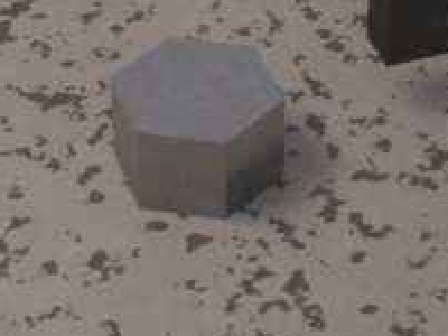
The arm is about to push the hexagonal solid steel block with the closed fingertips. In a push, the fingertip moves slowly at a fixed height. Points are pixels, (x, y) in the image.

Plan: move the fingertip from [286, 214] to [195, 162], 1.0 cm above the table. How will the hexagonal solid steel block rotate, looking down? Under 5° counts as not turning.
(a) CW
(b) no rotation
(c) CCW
a

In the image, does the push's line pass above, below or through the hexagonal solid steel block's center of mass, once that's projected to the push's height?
Below it

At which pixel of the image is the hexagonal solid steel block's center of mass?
[197, 127]

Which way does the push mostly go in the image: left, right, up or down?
left
